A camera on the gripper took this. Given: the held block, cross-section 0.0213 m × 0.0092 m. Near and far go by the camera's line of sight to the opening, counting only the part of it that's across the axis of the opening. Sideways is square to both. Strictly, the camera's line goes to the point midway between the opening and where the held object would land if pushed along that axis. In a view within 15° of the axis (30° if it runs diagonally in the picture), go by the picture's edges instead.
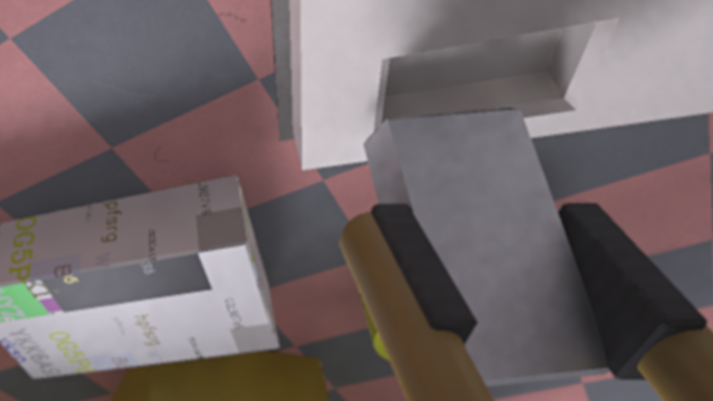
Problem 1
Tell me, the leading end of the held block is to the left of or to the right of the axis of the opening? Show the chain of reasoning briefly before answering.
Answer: Tip at (437, 122), opening at (482, 85)
Gap along the axis ≈ 2.5 mm
Pushed straight in, it lands at (432, 111)
Its miss has a component of 56.6 px left
Scale that way ≈ 7.17 px/mm
Offset = 56.6 / 7.17 = 7.9 mm
Answer: Left
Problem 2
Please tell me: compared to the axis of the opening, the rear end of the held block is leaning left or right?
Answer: Left
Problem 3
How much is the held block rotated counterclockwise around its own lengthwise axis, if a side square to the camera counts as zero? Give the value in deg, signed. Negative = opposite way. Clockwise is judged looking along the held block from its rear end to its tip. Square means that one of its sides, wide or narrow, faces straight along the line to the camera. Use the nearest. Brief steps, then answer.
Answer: Across its tip, its midline runs from (378, 127) to (495, 117)
Square to the camera, that would run from (373, 140) to (507, 103)
So it's rolled about 33° clockwise
Answer: -33
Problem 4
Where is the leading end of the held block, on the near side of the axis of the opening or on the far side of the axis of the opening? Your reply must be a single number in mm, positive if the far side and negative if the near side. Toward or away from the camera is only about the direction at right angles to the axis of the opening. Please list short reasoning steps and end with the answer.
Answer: Tip at (437, 122), opening at (482, 85)
Gap along the axis ≈ 2.5 mm
Pushed straight in, it lands at (432, 111)
Its miss has a component of 5.8 px to the far side
Scale that way ≈ 3.89 px/mm
Offset = 5.8 / 3.89 = 1.5 mm
Answer: 1.5
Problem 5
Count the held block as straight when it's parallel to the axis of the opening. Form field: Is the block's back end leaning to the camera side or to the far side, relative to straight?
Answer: The back end leans 18° to the far side.
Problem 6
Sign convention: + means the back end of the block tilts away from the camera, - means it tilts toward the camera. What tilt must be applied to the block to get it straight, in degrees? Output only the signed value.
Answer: -18
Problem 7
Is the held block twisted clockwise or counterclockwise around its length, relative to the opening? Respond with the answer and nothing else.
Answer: Clockwise
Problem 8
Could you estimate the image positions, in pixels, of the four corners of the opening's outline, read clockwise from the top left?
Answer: (392, 64), (602, 28), (568, 105), (383, 133)
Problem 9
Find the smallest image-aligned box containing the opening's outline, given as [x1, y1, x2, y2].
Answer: [383, 28, 602, 133]
